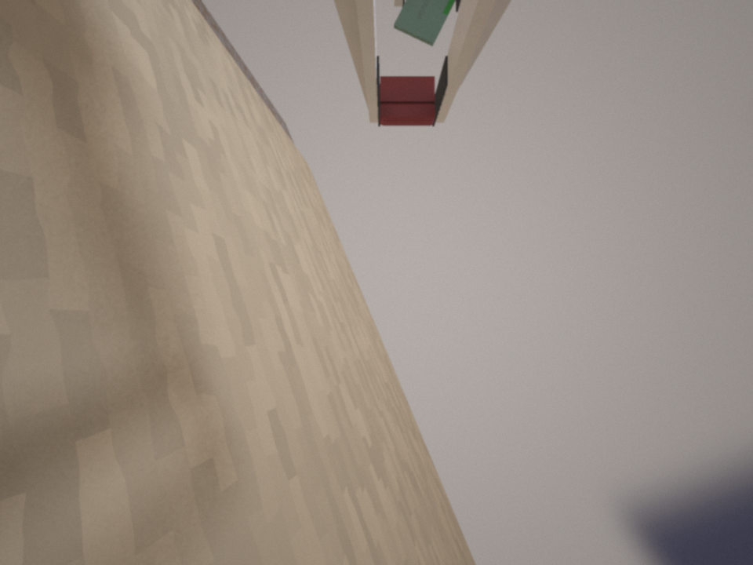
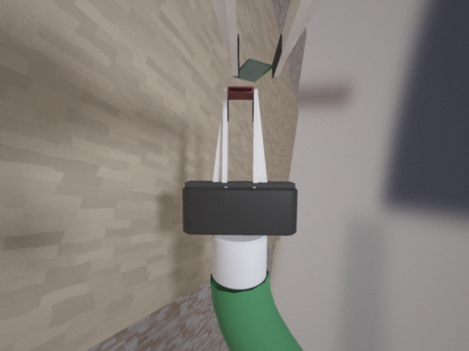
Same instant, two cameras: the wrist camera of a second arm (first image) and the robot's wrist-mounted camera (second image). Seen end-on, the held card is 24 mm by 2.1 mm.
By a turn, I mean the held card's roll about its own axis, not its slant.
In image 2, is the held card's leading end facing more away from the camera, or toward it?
Away
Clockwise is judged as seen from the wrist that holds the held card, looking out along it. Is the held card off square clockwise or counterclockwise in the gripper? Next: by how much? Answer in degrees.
0°
